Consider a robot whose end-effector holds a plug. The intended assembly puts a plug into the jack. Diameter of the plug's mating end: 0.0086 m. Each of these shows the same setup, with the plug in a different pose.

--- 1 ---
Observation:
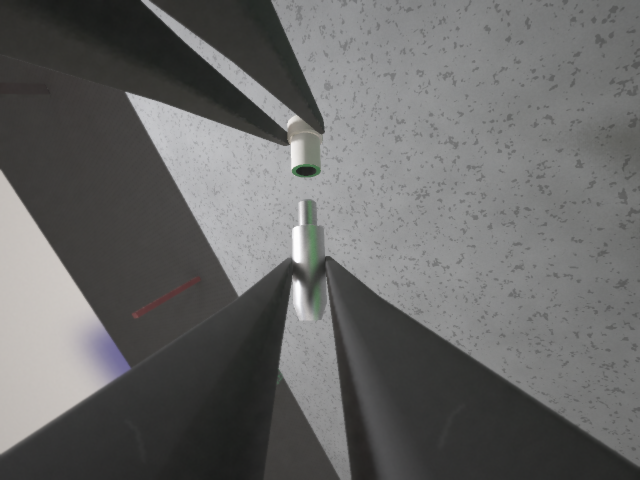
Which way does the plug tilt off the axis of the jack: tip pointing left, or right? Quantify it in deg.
0.0°
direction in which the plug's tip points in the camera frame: [-0.04, -0.97, 0.23]
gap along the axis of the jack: 10 mm

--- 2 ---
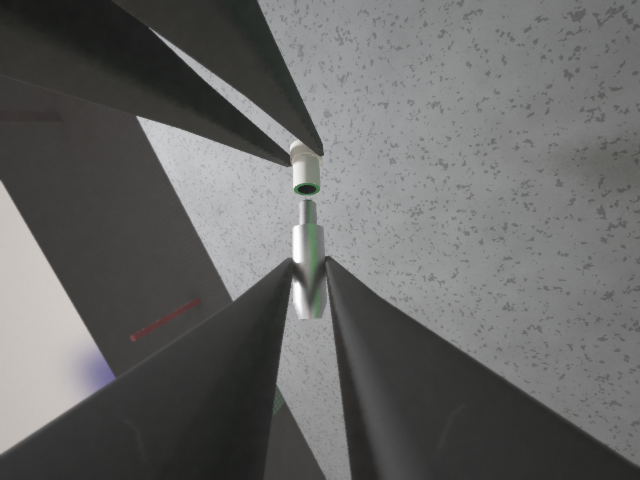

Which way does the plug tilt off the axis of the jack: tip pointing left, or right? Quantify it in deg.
0.0°
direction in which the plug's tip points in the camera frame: [-0.04, -0.95, 0.30]
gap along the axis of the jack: 7 mm
